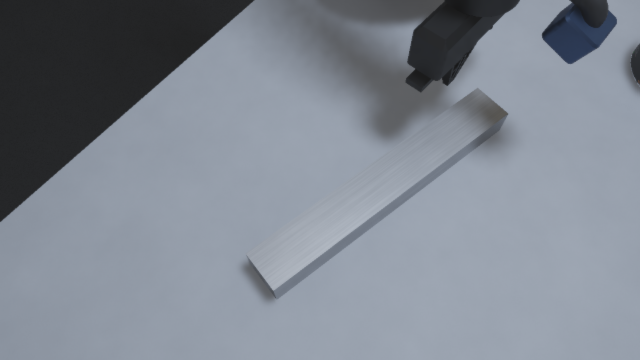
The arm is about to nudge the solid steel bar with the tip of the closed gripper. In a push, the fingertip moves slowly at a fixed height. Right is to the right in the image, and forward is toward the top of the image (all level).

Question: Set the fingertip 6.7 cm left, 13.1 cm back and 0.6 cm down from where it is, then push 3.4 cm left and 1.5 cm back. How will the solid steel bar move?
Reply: It slides along with almost no turn.
